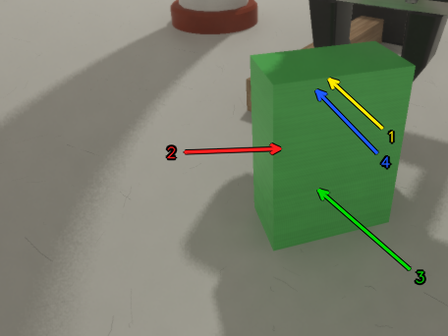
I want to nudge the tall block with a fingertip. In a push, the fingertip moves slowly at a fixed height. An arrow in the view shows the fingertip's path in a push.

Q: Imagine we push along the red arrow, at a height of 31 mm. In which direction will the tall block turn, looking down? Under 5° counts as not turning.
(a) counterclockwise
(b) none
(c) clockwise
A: c

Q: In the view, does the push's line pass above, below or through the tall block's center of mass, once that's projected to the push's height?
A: Above it

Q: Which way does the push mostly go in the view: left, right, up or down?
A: right

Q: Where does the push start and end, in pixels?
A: From (185, 152) to (279, 148)
